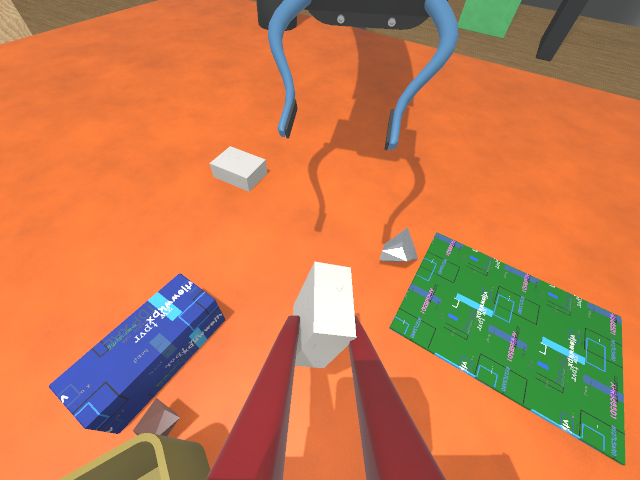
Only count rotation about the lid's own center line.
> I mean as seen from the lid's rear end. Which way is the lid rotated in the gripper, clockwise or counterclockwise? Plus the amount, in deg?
clockwise, 16°
